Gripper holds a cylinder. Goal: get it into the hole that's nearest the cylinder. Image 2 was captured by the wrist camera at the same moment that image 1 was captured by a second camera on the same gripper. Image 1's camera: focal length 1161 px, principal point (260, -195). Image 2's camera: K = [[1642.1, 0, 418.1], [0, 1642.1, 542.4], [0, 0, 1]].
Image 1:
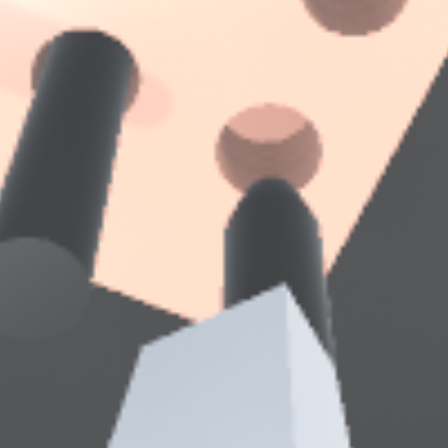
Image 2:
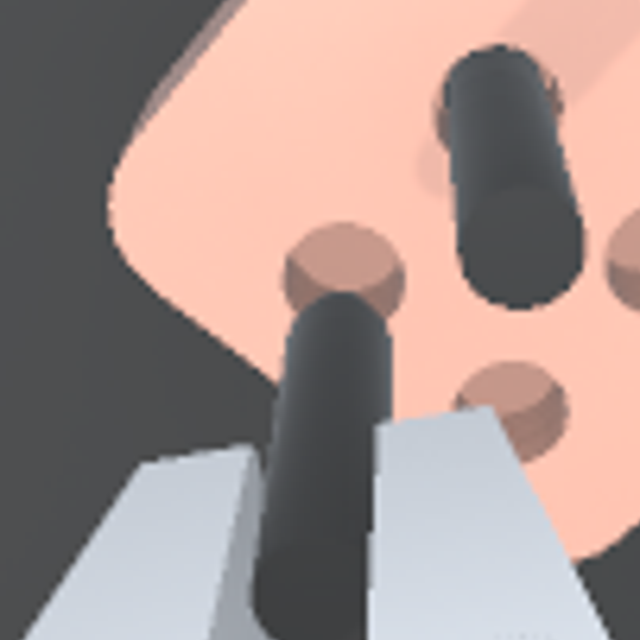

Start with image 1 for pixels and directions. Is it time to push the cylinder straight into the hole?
Yes. It's lined up and straight, so guide it straight in.
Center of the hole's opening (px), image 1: (268, 152)
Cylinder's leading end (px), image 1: (271, 203)
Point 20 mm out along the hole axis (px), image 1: (275, 299)
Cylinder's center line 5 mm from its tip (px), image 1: (272, 239)
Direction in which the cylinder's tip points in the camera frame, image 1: [-0.02, -0.26, 0.97]
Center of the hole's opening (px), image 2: (343, 281)
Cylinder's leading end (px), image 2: (341, 321)
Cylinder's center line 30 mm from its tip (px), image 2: (326, 524)
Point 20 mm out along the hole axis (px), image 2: (335, 392)
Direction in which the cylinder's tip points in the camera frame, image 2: [-0.01, -0.52, 0.86]
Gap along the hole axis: 8 mm
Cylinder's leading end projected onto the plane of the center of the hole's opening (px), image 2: (343, 281)
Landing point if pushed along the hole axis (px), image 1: (268, 152)
